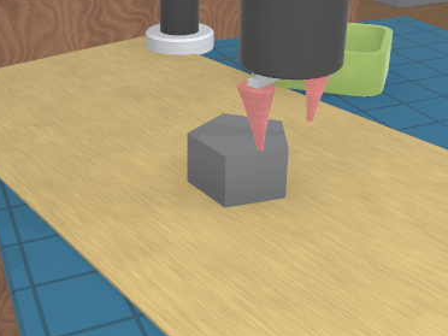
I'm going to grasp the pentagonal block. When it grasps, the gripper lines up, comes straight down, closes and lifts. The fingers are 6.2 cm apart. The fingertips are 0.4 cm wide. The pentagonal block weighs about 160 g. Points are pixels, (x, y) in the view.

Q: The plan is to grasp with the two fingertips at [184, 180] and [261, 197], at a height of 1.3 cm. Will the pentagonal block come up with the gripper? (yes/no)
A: no
